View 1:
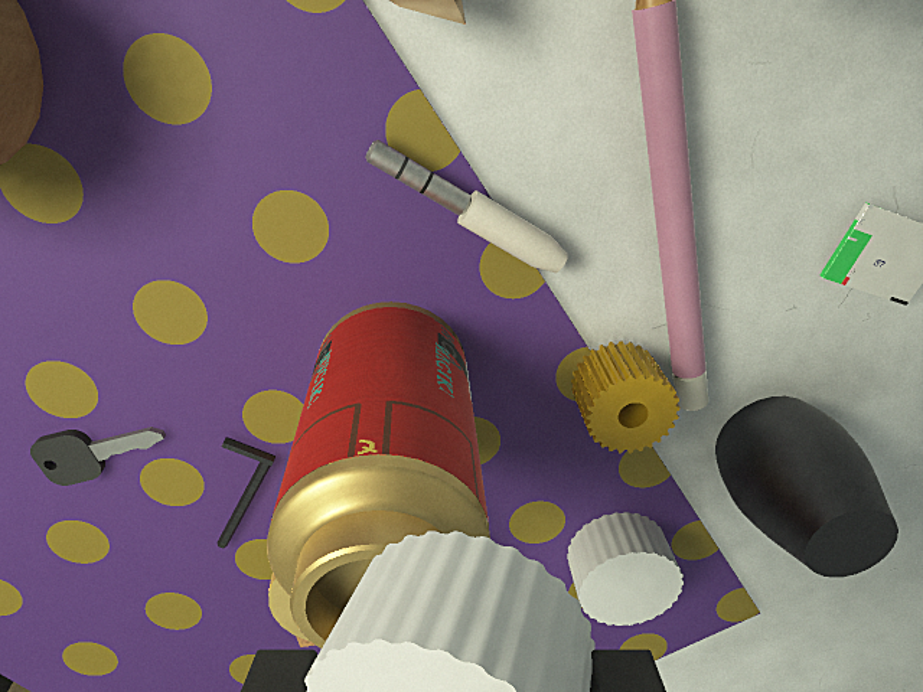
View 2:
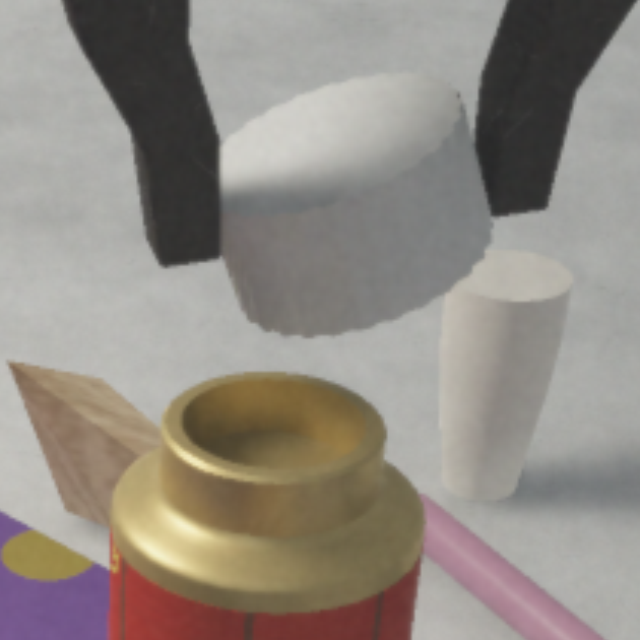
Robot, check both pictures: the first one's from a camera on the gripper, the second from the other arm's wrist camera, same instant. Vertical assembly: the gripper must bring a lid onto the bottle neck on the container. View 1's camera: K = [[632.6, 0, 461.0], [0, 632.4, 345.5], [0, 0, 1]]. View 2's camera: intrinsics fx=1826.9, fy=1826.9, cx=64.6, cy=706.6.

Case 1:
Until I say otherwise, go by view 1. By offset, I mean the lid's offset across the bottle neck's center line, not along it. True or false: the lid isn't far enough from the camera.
True

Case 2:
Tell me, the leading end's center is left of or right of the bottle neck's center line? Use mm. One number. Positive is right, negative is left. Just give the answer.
16.7

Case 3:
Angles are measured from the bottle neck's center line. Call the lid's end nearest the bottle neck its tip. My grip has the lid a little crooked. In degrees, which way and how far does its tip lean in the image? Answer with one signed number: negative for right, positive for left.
-20°

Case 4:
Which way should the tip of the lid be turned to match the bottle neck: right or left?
Left

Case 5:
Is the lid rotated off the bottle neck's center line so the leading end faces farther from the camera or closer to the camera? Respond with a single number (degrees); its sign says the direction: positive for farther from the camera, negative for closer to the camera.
1
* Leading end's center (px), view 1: (473, 625)
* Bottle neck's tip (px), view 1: (376, 609)
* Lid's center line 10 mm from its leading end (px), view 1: (454, 681)
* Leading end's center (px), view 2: (363, 262)
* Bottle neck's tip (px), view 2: (273, 422)
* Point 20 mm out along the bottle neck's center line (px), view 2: (282, 293)
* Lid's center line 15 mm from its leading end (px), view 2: (336, 171)
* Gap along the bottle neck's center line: 16.4 mm
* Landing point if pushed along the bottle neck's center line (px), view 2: (353, 363)
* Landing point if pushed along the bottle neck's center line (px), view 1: (466, 547)
